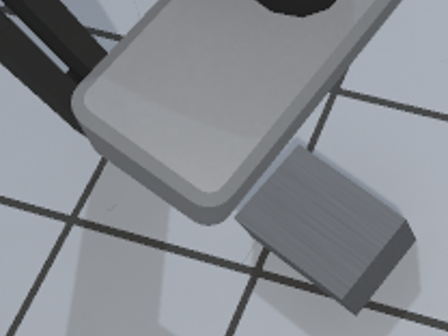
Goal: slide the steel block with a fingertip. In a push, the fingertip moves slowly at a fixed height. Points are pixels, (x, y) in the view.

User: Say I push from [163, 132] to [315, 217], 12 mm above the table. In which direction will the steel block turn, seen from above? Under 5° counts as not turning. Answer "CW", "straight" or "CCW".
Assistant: straight
